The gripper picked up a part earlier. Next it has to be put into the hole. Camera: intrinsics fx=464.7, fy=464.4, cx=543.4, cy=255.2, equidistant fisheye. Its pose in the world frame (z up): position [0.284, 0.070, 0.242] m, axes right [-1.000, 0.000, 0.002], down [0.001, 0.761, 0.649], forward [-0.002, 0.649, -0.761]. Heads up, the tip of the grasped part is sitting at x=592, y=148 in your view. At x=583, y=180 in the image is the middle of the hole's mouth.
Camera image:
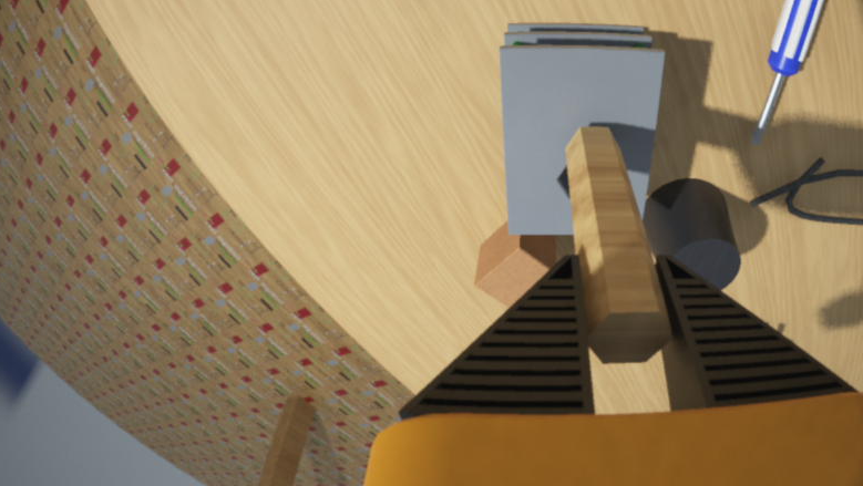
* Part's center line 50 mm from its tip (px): x=608, y=225
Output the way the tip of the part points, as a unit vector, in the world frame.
[0.00, 0.00, -1.00]
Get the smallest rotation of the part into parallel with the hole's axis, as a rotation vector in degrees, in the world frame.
[0, 0, 0]
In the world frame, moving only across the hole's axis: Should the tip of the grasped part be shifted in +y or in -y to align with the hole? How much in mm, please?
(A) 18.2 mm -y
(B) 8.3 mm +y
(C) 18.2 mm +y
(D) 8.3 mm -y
C
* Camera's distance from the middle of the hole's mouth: 19.6 cm
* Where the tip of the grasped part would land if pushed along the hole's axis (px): x=591, y=141
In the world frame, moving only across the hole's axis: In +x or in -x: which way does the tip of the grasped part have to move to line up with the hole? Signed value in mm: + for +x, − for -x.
+2.2
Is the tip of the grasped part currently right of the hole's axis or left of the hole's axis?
Right
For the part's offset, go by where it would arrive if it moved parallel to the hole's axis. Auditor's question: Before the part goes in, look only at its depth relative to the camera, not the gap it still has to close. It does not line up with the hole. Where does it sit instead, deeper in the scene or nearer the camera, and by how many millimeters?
Nearer the camera, 17.5 mm
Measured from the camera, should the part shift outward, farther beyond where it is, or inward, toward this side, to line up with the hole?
Outward
